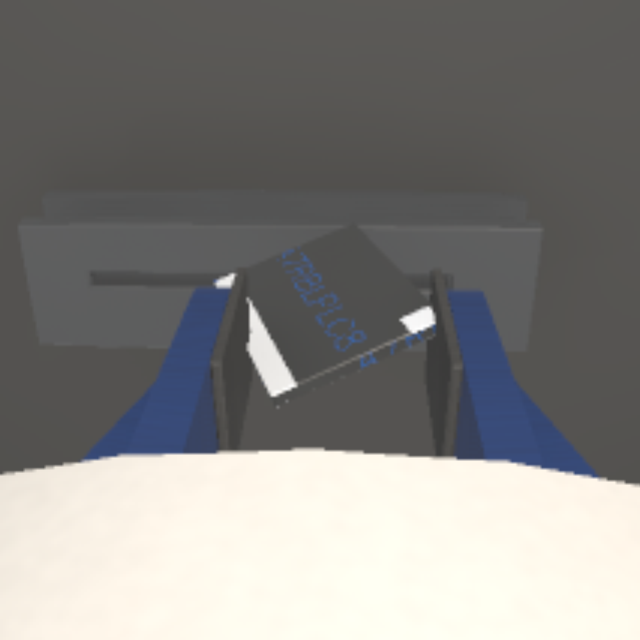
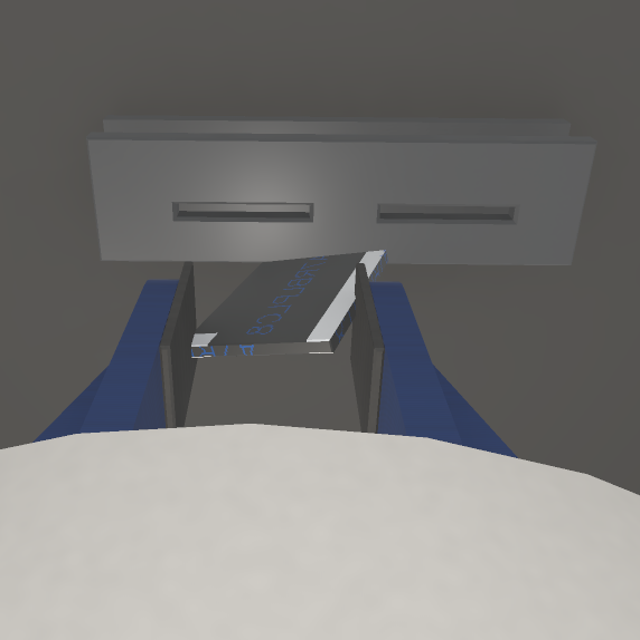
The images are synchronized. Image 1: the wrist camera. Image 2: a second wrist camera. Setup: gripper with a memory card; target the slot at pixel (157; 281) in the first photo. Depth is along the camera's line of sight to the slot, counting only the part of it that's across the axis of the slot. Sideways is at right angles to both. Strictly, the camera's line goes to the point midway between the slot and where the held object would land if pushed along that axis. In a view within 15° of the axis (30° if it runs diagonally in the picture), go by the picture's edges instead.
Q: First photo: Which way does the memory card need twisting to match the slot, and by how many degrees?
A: Clockwise, 16°
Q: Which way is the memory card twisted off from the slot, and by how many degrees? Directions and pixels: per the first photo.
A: Counterclockwise, 16°
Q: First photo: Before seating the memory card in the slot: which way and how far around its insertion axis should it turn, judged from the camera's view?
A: clockwise 16°
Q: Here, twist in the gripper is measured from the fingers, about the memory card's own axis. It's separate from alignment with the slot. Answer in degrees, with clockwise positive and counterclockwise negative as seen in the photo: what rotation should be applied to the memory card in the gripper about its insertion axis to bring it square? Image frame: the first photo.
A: +16°
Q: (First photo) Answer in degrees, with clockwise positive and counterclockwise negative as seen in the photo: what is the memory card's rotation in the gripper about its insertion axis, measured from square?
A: -16°
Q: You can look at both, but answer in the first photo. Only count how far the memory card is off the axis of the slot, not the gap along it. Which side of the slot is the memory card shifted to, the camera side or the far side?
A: The camera side, 14.7 mm.
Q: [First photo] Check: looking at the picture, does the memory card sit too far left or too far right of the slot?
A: Too far right
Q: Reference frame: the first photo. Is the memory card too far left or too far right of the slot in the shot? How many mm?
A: Right, 18.8 mm
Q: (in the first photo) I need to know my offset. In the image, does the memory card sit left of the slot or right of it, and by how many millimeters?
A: Right of it, 18.8 mm
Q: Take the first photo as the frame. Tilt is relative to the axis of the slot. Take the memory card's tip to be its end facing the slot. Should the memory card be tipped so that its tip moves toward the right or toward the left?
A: Its tip should move toward the right.
